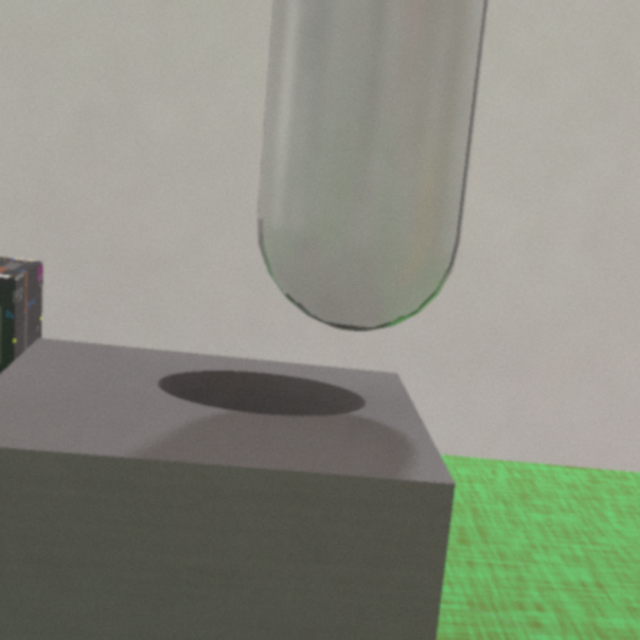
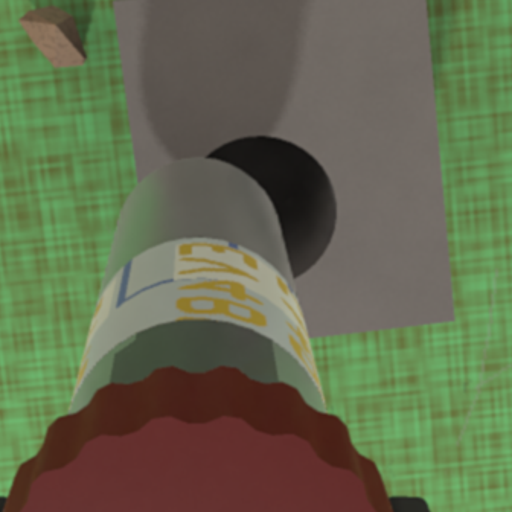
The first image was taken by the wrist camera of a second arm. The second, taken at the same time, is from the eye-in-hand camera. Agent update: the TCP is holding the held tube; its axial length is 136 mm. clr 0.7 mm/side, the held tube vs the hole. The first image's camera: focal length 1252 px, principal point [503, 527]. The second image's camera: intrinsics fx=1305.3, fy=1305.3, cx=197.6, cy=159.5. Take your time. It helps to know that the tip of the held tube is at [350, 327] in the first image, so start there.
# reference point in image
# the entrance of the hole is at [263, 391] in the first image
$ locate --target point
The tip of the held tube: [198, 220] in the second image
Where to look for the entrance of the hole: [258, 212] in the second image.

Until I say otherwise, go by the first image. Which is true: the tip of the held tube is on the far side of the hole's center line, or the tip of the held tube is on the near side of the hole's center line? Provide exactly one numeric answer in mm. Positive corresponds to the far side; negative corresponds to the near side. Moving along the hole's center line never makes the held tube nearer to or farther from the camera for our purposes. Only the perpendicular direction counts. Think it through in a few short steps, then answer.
The first image: tip at [350, 327], hole at [263, 391]
The second image: tip at [198, 220], hole at [258, 212]
Let g be the gap along the axis, d the offset away from the first image's camera, and s the offset to the right in the first image
s ≈ 11.5 mm
In the first image it looks 10.2 mm out along the axis: 0.98 g + 0.2 d - 0.01 s = 10.2
In the second image it looks -0.7 mm out along the axis: 0.24 g + 0.96 d - 0.12 s = -0.7
Solving: g = 10.9 mm, d = -2.0 mm
=> -2.0
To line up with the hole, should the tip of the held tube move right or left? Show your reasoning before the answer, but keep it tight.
Tip at [350, 327], hole at [263, 391]
Gap along the axis ≈ 10.9 mm
Pushed straight in, it lands at [343, 402]
Its miss has a component of 80.2 px right
Scale that way ≈ 6.98 px/mm
Offset = 80.2 / 6.98 = 11.5 mm
=> Left
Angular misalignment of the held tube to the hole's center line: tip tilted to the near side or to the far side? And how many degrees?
0°
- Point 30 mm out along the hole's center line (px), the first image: [280, 179]
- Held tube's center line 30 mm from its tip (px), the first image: [371, 108]
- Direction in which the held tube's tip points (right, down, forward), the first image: [-0.13, 0.95, 0.28]
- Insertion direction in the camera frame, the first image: [-0.13, 0.95, 0.28]
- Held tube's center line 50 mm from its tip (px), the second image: [198, 303]
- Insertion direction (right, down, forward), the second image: [0.00, -0.19, 0.98]
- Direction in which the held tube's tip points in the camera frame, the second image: [0.00, -0.19, 0.98]
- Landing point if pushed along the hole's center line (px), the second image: [198, 206]
